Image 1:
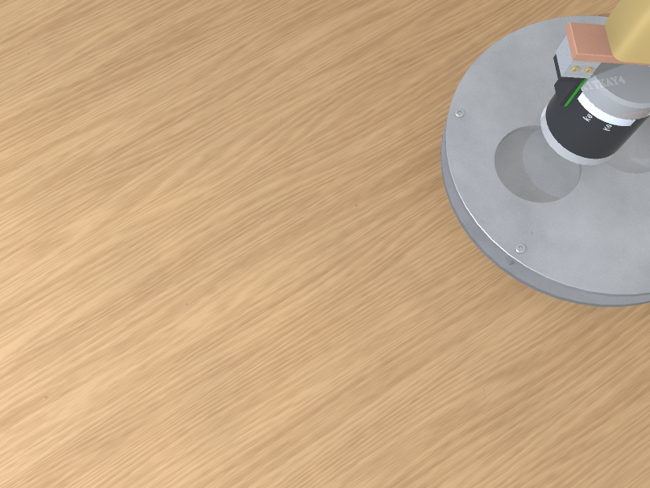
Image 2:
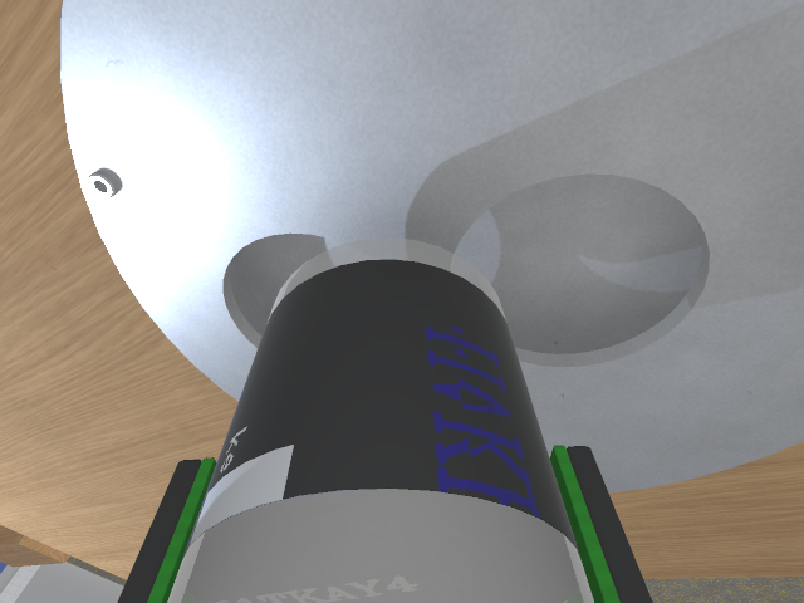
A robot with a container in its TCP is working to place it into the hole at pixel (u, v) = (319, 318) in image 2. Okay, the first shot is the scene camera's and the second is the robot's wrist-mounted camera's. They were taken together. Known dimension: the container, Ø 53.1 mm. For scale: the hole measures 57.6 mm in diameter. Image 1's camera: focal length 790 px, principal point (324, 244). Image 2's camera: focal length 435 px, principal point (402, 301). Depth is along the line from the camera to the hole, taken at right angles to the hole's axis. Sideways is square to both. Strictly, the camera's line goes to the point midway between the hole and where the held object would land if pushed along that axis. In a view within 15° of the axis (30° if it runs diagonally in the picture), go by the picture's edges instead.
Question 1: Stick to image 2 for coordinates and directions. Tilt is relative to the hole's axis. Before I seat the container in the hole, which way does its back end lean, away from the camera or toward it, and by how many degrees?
Toward the camera, by 7 degrees.
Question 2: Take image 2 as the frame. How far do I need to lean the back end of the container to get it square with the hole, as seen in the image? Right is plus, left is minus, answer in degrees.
-8°
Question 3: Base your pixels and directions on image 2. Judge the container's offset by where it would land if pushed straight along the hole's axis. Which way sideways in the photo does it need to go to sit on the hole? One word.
left
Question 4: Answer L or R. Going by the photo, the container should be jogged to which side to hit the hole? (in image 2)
L
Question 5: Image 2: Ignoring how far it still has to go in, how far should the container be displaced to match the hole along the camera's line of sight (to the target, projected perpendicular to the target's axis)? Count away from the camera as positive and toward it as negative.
+21 mm
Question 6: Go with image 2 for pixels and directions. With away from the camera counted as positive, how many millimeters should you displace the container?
21 mm
